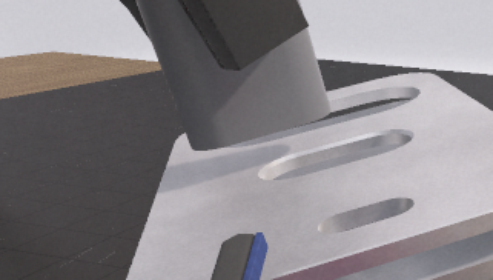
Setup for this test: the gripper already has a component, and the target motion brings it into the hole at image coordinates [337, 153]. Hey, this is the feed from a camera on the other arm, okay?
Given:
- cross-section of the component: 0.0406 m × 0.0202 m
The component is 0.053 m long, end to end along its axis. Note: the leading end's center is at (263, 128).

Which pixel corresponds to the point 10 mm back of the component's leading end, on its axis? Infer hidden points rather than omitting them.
(252, 94)
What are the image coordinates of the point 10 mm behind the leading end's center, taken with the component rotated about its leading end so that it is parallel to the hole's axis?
(252, 94)
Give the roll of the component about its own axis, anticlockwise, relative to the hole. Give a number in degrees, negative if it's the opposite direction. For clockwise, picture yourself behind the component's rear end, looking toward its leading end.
6
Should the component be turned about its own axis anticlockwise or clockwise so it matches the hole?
Clockwise
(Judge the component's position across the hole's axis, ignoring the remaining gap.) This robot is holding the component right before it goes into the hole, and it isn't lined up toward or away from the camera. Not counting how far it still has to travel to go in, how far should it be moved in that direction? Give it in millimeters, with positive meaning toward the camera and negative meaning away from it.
+15.1 mm
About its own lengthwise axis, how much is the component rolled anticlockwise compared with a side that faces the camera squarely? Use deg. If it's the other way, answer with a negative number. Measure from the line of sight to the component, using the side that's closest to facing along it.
4
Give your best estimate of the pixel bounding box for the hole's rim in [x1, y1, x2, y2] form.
[262, 130, 410, 178]
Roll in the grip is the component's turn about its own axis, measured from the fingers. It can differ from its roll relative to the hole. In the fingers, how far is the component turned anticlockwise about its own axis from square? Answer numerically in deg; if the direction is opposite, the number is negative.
-20
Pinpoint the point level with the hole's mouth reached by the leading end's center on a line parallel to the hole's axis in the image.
(272, 156)
